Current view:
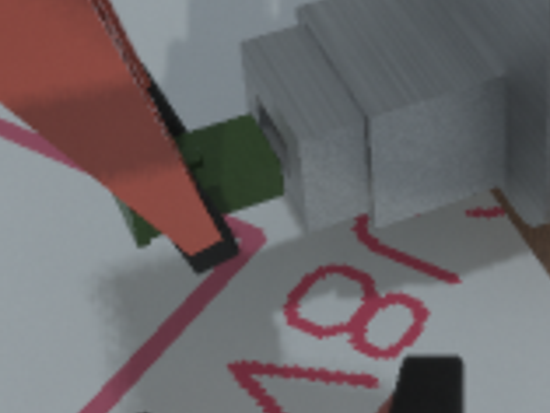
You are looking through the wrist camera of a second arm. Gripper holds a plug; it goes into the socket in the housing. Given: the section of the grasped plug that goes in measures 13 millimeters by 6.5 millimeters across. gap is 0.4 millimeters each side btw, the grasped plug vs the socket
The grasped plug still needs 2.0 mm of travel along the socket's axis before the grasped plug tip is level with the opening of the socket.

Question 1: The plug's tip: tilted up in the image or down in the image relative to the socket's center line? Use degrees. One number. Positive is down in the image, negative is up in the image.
0

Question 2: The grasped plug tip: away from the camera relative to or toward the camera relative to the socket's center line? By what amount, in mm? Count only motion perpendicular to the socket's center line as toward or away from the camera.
Hard to tell from this view: probably between 4 mm toward and 7 mm away. A closer look or another angle would help.

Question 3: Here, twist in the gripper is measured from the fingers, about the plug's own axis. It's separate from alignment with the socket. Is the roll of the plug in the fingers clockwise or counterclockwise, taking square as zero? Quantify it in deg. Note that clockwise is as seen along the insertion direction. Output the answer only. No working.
counterclockwise, 14°

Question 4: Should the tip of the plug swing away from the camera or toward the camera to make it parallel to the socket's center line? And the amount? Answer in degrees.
0°

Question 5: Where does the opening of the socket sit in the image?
(273, 136)

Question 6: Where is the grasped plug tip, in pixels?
(268, 153)

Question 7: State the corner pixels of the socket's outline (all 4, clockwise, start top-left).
(255, 92), (287, 146), (291, 181), (259, 127)

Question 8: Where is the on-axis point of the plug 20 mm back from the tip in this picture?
(140, 194)

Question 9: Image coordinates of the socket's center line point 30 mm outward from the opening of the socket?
(80, 197)

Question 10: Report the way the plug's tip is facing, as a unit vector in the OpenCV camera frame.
[0.88, -0.28, 0.38]

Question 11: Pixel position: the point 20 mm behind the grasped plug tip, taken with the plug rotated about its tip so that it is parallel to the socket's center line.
(140, 194)

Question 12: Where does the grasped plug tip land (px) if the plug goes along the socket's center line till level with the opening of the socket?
(280, 149)

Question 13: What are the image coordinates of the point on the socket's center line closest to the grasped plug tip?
(261, 140)
